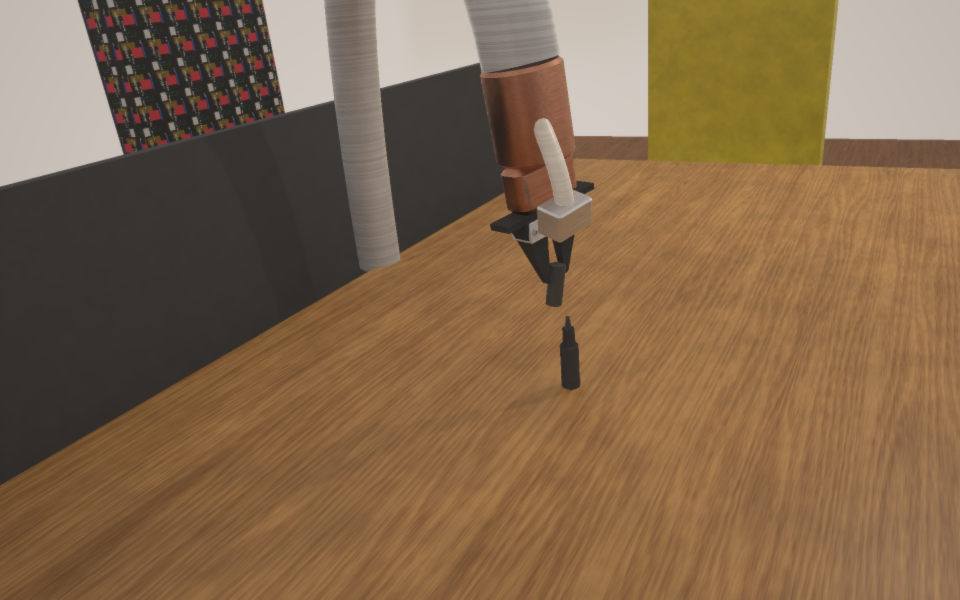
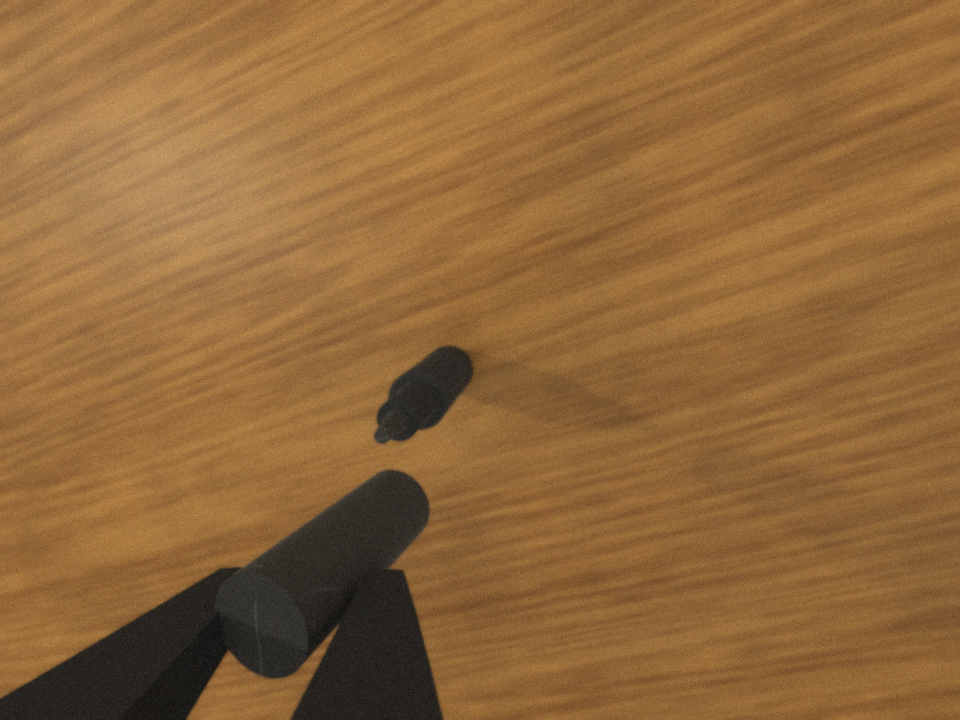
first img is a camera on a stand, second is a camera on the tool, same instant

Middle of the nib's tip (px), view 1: (567, 316)
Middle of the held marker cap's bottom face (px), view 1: (553, 304)
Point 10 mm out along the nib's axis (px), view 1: (567, 306)
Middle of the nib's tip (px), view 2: (381, 436)
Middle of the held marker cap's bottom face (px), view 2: (396, 504)
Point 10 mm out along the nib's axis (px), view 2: (363, 454)
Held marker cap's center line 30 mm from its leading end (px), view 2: (292, 597)
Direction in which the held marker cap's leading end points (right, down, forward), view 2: [0.31, -0.14, 0.94]
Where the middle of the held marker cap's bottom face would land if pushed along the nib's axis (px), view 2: (414, 477)
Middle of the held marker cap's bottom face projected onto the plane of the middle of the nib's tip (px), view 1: (554, 316)
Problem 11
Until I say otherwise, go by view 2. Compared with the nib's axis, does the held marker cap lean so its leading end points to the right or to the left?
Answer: Right
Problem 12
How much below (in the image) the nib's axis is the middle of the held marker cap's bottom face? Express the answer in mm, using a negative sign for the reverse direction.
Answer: +9.1
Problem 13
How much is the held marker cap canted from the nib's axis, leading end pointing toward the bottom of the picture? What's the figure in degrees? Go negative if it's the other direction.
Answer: +3
